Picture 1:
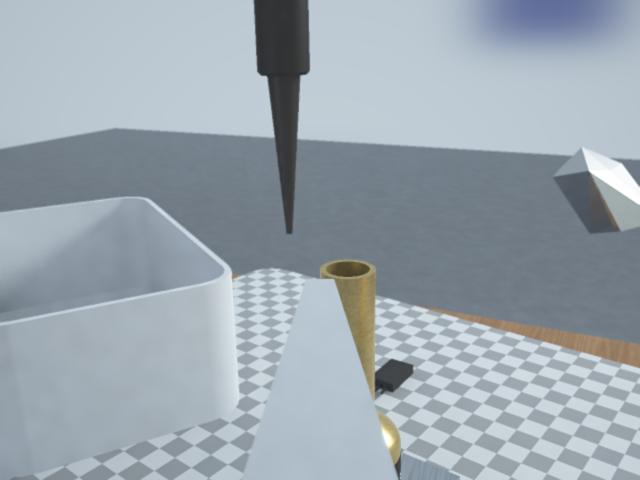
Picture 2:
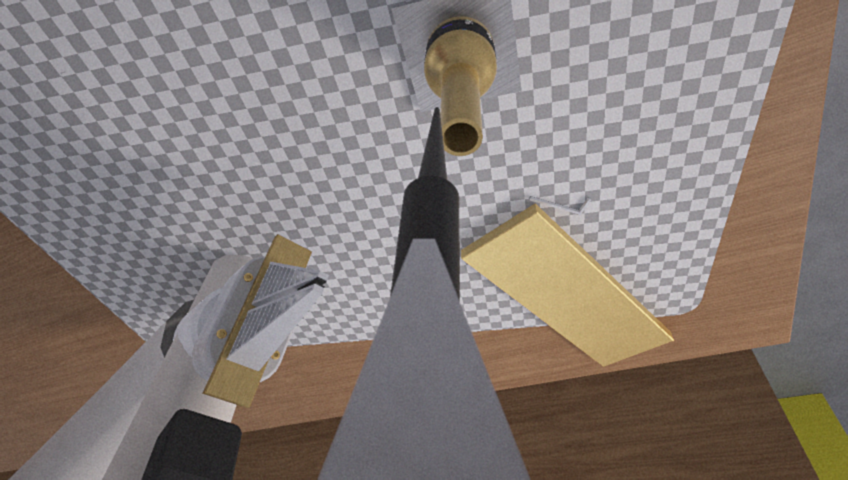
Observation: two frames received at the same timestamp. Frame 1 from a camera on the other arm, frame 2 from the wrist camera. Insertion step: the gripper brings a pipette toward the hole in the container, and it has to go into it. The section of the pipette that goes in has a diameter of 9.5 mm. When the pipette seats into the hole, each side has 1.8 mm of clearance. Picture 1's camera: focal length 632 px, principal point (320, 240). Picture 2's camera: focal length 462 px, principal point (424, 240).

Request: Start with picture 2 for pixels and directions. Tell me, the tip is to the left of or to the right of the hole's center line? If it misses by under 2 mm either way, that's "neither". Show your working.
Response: Tip at (437, 109), hole at (460, 137)
Gap along the axis ≈ 9.2 mm
Pushed straight in, it lands at (437, 96)
Its miss has a component of 23.9 px to the left
Scale that way ≈ 2.75 px/mm
Offset = 23.9 / 2.75 = 8.7 mm
Answer: left
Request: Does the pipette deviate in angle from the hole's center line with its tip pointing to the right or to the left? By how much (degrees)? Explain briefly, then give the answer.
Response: Tip at (437, 109)
50 mm back along its center line: (430, 204)
If it were straight, that would be at (430, 205)
The difference has a component of 0.0 px to the right
At about 3.83 px/mm, that's 0.0 / 3.83 = 0.0 mm
Its rear end leans asin(0.0 / 50) = 0° that way
Answer: 0°
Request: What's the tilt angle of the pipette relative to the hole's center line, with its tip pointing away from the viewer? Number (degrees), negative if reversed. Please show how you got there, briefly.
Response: If it were straight, the pipette would be seen about 29° from end-on
It's seen about 29° from end-on
Its rear end leans 29 - 29 = 0°
Answer: 0
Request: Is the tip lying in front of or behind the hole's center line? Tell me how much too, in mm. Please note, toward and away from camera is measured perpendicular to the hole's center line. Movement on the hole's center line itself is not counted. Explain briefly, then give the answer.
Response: Picture 2: tip at (437, 109), hole at (460, 137)
Picture 1: tip at (289, 233), hole at (347, 268)
Let g be the gap along the axis, d the offset away from picture 2's camera, and s the offset to the right in picture 2
s ≈ -8.7 mm
In picture 2 it looks -9.6 mm out along the axis: 0.53 g + 0.85 d + 0.04 s = -9.6
In picture 1 it looks 10.8 mm out along the axis: 0.94 g - 0.26 d + 0.23 s = 10.8
Solving: g = 9.0 mm, d = -16.5 mm
Answer: 16.5 mm in front
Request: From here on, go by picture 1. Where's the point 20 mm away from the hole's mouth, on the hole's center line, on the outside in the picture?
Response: (347, 203)
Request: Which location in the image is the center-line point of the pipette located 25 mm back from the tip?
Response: (286, 151)
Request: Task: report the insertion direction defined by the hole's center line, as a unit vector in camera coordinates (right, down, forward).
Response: [0.02, 0.95, 0.31]
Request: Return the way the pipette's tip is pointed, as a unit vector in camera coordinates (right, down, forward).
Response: [0.02, 0.95, 0.30]
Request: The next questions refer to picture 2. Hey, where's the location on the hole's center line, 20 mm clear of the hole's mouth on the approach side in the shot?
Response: (461, 169)
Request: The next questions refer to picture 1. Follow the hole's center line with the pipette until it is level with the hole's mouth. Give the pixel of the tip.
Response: (290, 261)
